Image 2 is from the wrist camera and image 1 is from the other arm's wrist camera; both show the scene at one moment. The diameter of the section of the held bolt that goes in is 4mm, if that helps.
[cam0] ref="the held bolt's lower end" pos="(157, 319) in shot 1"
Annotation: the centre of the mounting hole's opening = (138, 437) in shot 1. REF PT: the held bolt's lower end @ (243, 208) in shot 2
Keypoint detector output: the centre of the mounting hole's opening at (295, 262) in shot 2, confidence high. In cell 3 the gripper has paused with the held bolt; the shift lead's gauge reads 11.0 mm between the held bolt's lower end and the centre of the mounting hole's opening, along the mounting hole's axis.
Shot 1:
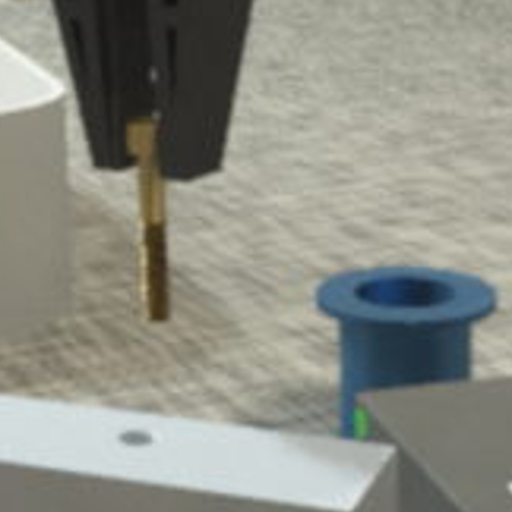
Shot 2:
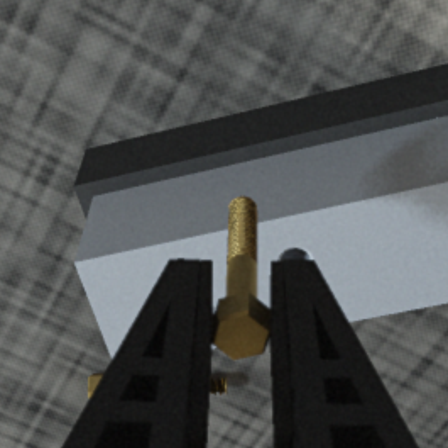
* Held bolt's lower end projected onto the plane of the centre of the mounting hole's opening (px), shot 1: (159, 391)

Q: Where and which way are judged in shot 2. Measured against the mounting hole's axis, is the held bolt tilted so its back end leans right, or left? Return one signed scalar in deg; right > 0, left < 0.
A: 0

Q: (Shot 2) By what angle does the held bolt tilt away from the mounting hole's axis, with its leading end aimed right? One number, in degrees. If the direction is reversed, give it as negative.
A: 0

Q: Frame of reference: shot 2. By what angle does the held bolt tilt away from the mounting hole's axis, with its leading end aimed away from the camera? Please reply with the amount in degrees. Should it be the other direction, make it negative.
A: -1

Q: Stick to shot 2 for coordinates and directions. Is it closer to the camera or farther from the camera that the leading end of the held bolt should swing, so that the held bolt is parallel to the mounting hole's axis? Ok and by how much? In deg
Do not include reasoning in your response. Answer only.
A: 1° farther
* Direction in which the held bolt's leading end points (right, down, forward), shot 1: [0.03, 0.97, 0.22]
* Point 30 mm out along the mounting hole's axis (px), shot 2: (305, 385)
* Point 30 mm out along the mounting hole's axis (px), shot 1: (131, 225)
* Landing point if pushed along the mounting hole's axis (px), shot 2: (243, 172)
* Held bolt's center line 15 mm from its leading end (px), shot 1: (153, 220)
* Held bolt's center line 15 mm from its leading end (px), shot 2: (242, 267)

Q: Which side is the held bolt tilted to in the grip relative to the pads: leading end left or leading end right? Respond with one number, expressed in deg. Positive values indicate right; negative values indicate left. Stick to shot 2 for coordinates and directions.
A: 0

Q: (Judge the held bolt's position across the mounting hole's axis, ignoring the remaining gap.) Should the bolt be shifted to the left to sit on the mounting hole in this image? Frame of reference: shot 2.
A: No

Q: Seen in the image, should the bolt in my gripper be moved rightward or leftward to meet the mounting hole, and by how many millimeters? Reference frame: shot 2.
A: Rightward, 7.2 mm

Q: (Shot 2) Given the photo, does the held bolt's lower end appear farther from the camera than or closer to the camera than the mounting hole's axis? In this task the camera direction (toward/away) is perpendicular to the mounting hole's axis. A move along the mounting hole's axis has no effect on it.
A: Closer

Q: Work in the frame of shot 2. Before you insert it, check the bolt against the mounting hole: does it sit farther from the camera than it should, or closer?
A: Closer

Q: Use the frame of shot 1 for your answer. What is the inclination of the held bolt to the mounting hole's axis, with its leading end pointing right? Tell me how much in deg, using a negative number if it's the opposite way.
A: 1

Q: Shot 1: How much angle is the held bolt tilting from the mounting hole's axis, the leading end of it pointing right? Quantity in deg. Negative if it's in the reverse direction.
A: 1
